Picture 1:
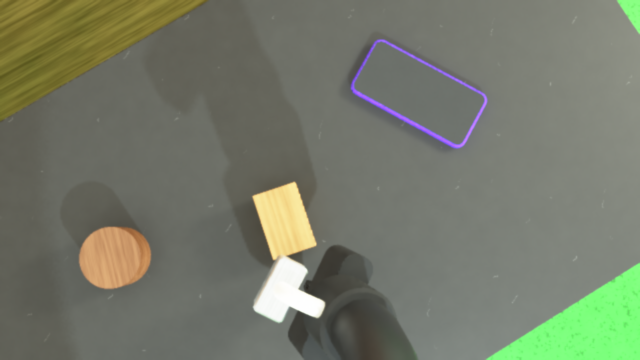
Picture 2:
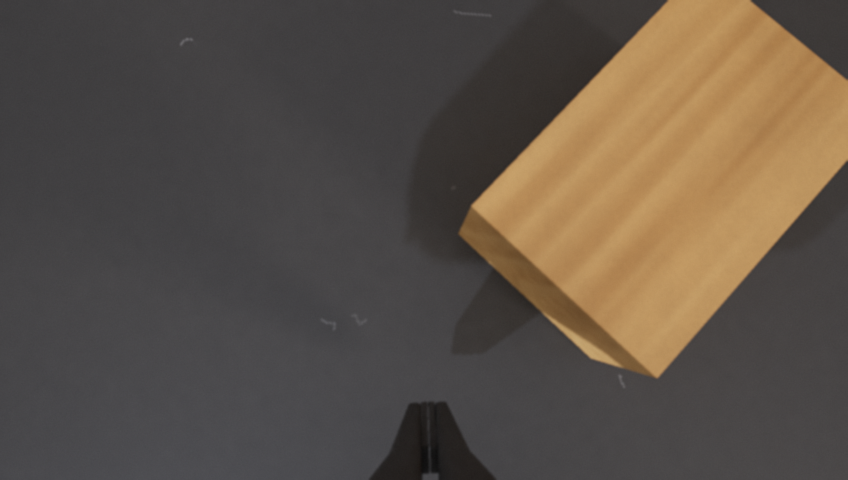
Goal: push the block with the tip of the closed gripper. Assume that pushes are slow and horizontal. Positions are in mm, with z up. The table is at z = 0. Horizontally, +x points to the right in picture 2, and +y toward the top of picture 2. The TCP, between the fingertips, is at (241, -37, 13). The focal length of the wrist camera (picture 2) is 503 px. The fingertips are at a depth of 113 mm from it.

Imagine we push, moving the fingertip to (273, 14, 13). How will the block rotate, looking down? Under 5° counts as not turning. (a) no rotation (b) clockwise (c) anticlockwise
b

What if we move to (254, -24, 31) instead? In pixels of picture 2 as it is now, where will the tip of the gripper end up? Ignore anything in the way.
(498, 363)

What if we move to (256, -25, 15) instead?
(493, 361)

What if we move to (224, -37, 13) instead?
(354, 412)

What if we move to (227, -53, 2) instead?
(371, 471)
